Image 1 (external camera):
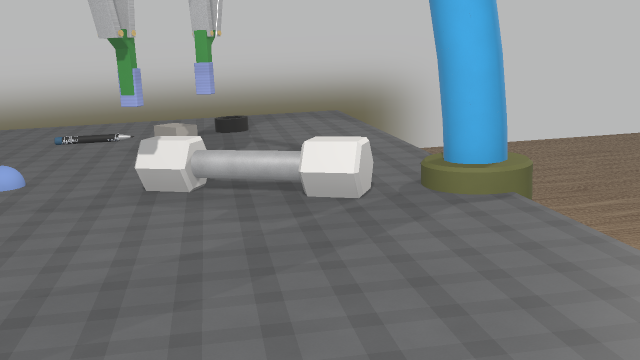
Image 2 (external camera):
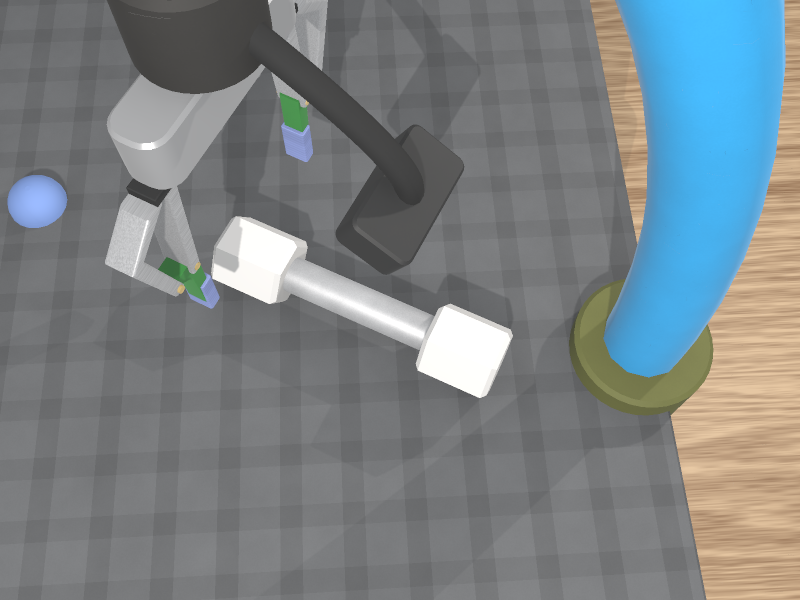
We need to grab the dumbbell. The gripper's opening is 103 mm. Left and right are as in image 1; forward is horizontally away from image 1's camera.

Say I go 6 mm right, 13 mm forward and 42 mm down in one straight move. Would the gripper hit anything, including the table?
No.
